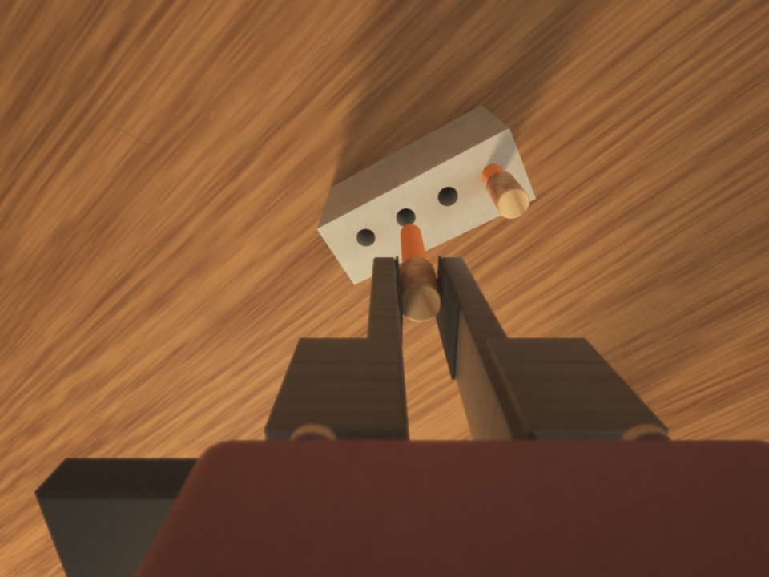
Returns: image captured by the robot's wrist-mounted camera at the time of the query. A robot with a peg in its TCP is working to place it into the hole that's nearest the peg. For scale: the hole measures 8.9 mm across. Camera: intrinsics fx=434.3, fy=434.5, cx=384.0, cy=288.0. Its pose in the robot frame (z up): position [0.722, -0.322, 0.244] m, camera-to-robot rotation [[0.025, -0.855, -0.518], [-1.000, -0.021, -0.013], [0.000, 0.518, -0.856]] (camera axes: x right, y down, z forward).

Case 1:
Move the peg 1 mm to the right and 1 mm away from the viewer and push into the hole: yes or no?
No. That move goes the wrong way. Tilt the peg's back end 8° away from the viewer, pivoting on its leading end. Shift the peg 1 mm to the left and 1 mm away from the viewer. Then guide it straight in.

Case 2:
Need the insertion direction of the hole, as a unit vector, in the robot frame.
[0.00, 0.00, -1.00]

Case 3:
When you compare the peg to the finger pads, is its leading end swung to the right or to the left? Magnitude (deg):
right, 1°

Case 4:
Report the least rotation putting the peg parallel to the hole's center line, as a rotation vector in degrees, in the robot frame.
[1, -8, 0]

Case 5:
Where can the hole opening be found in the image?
[405, 217]

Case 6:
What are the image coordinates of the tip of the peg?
[410, 233]

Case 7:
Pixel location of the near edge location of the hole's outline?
[404, 208]

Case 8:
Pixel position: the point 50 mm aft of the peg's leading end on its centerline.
[417, 278]

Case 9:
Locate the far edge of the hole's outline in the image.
[406, 226]

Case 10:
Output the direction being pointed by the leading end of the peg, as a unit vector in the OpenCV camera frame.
[0.02, -0.39, 0.92]

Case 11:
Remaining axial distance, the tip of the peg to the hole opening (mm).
20 mm

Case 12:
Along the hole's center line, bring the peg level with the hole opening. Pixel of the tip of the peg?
[408, 214]
